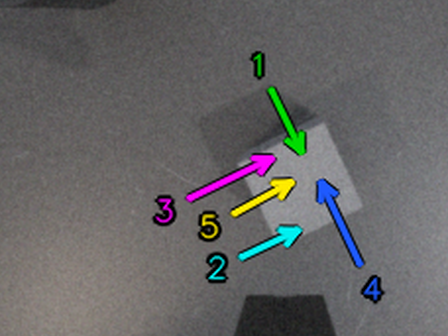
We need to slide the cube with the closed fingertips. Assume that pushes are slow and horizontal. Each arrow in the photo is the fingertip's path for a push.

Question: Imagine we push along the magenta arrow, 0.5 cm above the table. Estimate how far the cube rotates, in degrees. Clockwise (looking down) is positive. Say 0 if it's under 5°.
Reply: 31
